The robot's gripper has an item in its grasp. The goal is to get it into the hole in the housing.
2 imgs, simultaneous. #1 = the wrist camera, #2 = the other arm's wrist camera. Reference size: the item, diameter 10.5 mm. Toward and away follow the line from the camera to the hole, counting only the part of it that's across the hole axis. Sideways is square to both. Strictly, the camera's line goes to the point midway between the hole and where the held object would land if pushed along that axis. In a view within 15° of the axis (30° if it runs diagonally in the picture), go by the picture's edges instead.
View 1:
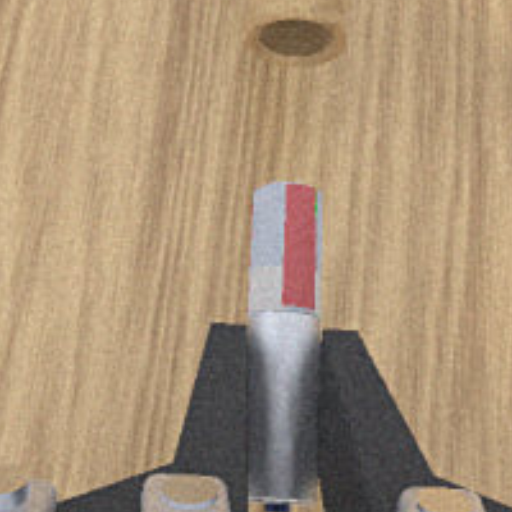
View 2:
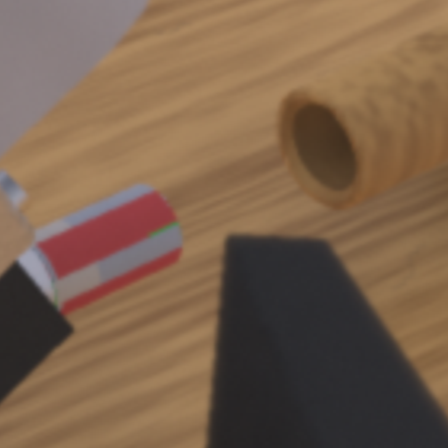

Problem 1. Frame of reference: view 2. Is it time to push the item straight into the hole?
Yes. It's lined up and straight, so guide it straight in.
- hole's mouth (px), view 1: [295, 43]
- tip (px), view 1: [288, 194]
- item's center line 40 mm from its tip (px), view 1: [278, 471]
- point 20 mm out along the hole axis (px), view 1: [291, 156]
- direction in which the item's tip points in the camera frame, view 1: [0.05, -0.93, 0.36]
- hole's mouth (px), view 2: [318, 150]
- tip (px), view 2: [156, 223]
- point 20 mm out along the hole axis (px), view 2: [197, 205]
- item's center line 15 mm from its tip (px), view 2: [58, 268]
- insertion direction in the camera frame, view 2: [0.82, -0.29, 0.49]
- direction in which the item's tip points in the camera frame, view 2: [0.82, -0.29, 0.49]
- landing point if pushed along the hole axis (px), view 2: [316, 150]
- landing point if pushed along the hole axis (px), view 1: [293, 44]
